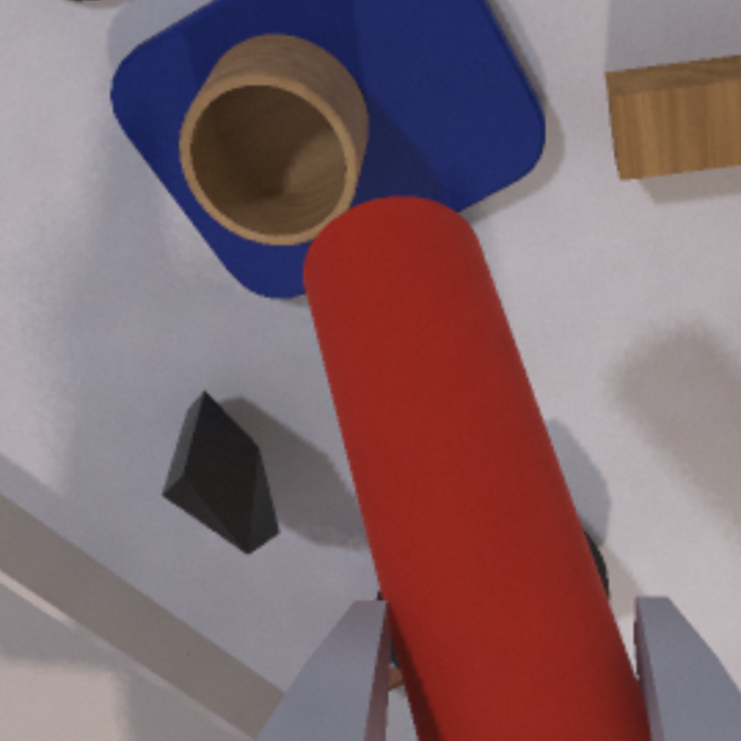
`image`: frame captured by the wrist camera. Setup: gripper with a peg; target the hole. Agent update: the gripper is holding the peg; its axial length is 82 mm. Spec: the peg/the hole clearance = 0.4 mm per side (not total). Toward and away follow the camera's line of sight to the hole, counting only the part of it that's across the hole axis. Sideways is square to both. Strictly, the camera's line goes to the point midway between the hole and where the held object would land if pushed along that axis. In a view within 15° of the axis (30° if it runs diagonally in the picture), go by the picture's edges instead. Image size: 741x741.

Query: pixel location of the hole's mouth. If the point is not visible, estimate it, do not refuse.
(269, 163)
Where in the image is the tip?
(394, 270)
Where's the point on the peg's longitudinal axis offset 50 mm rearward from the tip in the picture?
(486, 571)
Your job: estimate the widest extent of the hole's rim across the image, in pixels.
165 px
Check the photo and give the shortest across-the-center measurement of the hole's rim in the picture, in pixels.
141 px
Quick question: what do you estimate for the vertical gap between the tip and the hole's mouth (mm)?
48.9 mm
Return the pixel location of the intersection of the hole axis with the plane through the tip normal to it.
(217, 290)
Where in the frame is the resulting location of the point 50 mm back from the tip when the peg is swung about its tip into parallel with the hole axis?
(363, 472)
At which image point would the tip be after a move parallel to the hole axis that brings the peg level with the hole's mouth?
(413, 147)
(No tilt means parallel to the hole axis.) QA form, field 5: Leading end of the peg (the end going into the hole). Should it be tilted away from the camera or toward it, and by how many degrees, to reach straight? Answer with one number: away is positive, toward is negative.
13°
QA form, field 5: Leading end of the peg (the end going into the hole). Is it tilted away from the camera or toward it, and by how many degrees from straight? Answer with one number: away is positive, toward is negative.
-13°
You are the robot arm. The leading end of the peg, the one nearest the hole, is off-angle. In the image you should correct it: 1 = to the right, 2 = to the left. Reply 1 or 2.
1
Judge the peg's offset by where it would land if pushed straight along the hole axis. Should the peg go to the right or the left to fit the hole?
It should go to the left.
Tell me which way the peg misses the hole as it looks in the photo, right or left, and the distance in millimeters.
Right, 20.6 millimeters
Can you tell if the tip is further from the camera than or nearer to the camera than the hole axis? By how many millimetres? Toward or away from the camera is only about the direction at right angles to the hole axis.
Nearer, 10.9 mm
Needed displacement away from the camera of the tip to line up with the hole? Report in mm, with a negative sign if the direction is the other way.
10.9
